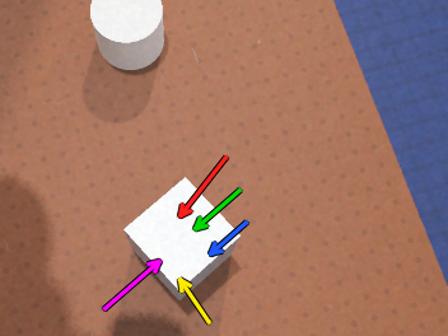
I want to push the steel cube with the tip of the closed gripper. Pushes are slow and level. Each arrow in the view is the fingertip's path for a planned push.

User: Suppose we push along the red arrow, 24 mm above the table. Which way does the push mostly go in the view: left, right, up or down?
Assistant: down

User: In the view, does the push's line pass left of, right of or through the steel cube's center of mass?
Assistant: Left of it

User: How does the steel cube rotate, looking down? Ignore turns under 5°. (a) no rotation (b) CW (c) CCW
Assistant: c
